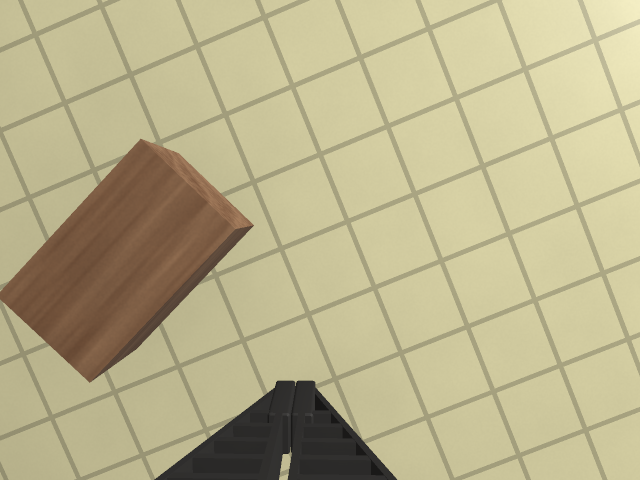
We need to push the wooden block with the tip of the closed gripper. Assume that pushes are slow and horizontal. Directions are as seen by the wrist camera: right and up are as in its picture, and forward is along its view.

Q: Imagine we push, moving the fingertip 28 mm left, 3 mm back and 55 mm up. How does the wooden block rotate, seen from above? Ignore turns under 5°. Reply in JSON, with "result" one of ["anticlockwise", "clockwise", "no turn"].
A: {"result": "anticlockwise"}

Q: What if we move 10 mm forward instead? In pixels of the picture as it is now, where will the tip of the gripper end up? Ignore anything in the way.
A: [297, 387]
